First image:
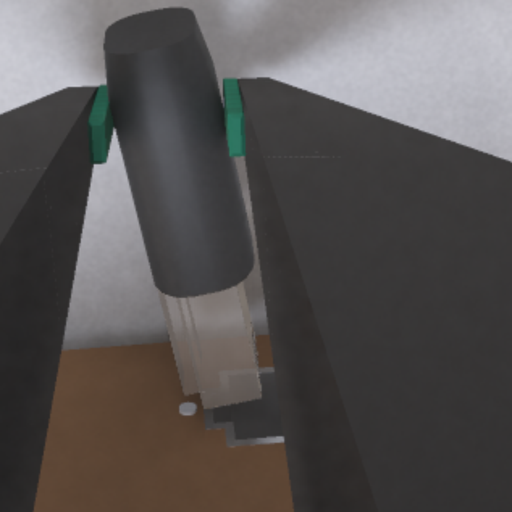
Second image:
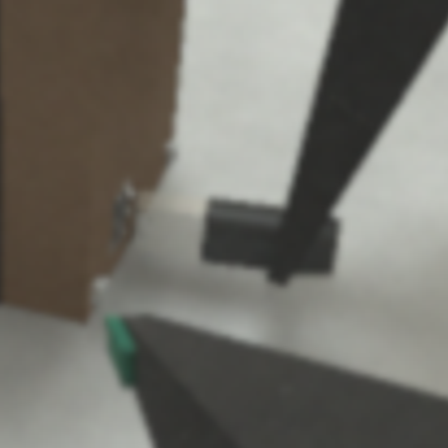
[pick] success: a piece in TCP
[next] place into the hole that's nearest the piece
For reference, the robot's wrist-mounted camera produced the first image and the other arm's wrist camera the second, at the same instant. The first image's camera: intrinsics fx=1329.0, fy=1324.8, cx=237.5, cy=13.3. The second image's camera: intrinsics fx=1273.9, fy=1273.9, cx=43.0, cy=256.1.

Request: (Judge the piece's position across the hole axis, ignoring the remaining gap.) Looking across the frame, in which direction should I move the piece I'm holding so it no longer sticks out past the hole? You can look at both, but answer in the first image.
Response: To the right.
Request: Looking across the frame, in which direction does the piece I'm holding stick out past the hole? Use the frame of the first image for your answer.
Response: To the left.
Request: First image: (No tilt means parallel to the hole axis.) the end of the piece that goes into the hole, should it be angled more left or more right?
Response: left
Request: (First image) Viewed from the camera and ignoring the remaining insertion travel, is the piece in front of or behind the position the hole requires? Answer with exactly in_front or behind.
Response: behind
